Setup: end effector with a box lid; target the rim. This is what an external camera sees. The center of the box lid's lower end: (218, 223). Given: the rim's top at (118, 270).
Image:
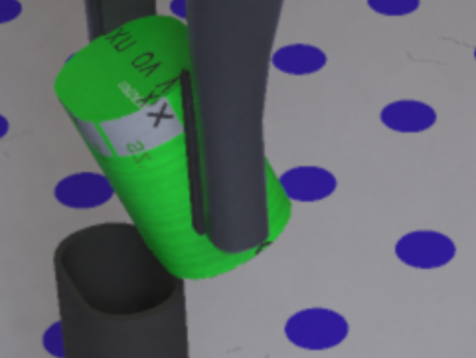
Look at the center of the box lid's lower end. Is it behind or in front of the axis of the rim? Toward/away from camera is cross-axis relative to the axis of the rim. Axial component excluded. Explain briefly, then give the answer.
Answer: Leading end at (218, 223), rim at (118, 270)
Gap along the axis ≈ 4.5 mm
Pushed straight on, it lands at (220, 250)
Its miss has a component of 12.6 px away from the viewer
Scale that way ≈ 4.89 px/mm
Offset = 12.6 / 4.89 = 2.6 mm
=> behind
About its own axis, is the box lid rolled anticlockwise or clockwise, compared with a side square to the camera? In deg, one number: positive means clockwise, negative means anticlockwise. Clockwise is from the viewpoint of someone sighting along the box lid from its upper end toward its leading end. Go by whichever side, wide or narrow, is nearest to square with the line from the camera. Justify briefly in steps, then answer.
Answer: Across its leading end, its midline runs from (160, 261) to (276, 186)
Square to the camera, that would run from (157, 258) to (279, 189)
So it's rolled about 7° anticlockwise
=> -7
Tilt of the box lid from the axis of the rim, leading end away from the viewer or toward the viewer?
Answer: toward
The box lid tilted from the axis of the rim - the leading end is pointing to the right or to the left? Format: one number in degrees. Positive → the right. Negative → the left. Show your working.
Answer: Leading end at (218, 223)
20 mm back along its center line: (148, 102)
If it were straight, that would be at (212, 97)
The difference has a component of 63.6 px to the left
At about 8.14 px/mm, that's 63.6 / 8.14 = 7.8 mm
Its upper end leans asin(7.8 / 20) = 23° that way, so its leading end points to the right
=> 23
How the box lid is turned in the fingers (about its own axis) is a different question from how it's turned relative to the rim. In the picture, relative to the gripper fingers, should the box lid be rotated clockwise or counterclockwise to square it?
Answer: It should be rotated clockwise.
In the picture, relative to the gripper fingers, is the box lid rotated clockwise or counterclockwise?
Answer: It's rotated counterclockwise.
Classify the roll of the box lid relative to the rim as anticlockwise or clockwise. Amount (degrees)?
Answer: 0 deg
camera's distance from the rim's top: 28.3 cm
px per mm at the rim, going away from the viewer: 4.9
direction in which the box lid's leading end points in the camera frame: [0.36, 0.75, 0.56]
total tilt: 24 deg
